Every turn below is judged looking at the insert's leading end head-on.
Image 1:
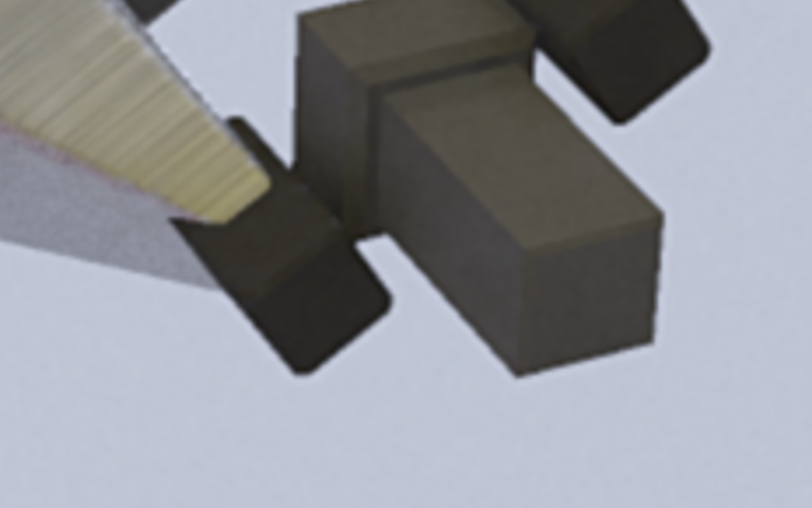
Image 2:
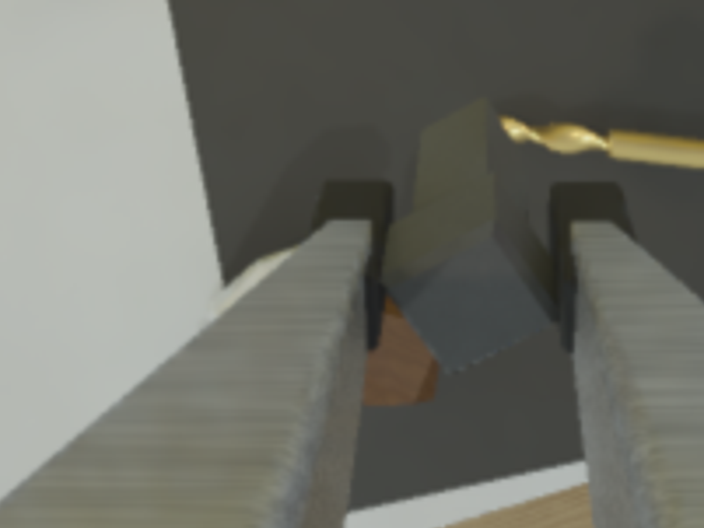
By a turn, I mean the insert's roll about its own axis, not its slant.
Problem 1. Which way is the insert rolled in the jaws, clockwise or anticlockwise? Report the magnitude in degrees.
Clockwise, 31°
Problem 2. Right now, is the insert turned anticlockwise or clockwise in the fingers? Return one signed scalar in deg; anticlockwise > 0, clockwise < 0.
-31
